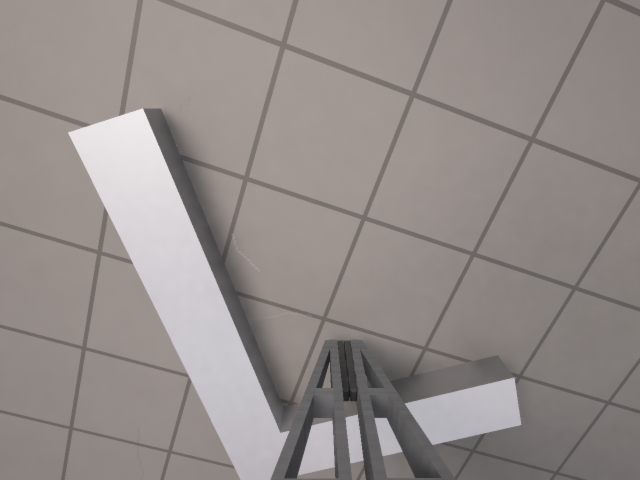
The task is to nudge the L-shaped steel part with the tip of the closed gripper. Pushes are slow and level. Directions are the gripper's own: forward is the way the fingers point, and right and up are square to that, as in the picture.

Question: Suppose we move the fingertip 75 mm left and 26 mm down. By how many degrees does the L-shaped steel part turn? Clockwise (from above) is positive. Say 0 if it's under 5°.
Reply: 0

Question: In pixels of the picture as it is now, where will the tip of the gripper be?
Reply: (135, 406)

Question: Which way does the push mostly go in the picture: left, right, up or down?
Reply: left

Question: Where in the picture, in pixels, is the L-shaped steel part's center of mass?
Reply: (285, 360)

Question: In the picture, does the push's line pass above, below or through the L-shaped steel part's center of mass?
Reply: Through it
